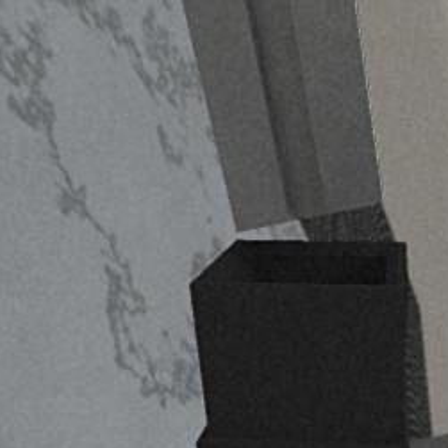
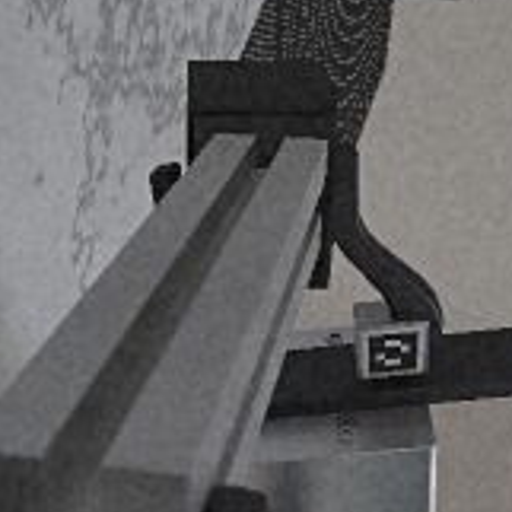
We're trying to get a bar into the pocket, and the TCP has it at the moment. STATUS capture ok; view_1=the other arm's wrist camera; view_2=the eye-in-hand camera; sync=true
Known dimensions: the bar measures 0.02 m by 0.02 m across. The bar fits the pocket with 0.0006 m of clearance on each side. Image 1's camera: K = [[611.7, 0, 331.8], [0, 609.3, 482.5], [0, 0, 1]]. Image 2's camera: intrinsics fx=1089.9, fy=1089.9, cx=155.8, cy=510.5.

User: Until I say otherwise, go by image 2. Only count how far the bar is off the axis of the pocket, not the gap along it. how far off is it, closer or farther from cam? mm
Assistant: closer, 8.1 mm
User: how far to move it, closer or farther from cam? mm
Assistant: farther, 8.1 mm
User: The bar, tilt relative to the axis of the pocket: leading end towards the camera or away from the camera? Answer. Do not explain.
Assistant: Away
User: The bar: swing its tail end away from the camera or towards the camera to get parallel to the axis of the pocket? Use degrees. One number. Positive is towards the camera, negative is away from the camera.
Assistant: -9.2
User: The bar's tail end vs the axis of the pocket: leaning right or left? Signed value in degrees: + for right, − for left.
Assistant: -9.9
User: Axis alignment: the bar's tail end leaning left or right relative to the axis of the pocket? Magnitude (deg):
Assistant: Left, 9.9°
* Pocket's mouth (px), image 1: (310, 260)
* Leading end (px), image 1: (317, 215)
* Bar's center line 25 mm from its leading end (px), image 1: (280, 11)
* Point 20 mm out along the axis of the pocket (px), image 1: (307, 91)
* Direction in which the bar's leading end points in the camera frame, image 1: [0.19, 0.90, 0.41]
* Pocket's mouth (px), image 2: (263, 225)
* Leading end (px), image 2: (268, 193)
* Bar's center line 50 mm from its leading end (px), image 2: (220, 284)
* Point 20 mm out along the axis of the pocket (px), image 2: (269, 272)
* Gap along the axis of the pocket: 4.5 mm
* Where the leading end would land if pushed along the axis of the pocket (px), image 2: (267, 183)
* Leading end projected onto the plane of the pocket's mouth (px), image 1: (318, 247)
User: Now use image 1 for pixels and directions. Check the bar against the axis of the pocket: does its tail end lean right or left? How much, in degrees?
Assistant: Left, 10.3°
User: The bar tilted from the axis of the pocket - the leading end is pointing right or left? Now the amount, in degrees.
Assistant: Right, 10.3°
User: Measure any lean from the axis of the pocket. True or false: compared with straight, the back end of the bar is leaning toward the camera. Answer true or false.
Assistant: false
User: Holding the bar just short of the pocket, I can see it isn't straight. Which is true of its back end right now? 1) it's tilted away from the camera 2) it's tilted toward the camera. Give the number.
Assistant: 1
